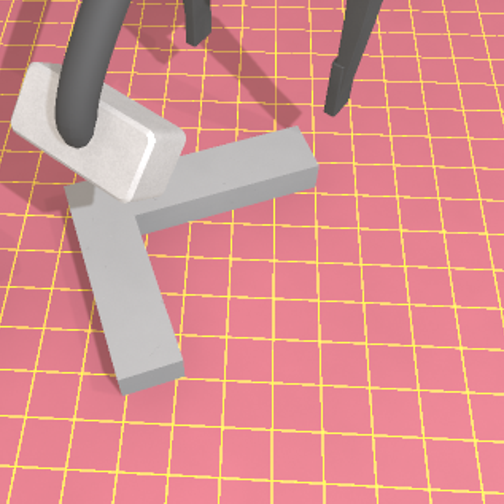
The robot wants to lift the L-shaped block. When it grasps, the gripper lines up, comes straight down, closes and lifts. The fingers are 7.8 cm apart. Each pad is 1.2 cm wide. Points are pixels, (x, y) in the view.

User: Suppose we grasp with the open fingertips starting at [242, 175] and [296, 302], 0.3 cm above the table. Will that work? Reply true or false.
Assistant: false
